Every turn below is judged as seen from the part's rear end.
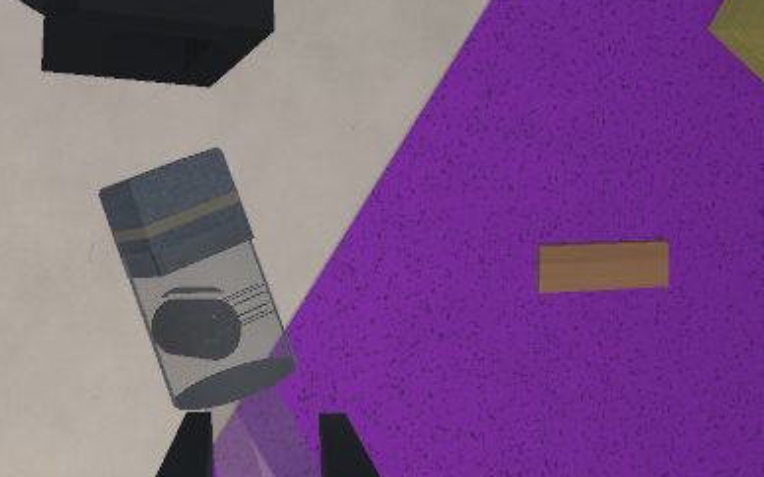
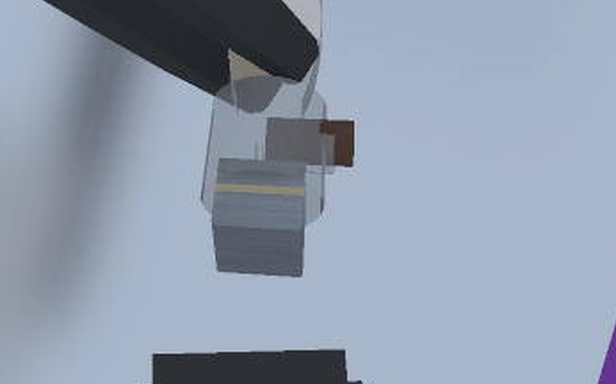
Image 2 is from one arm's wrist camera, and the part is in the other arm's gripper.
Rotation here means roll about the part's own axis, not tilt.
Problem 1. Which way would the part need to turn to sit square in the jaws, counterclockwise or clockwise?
Counterclockwise
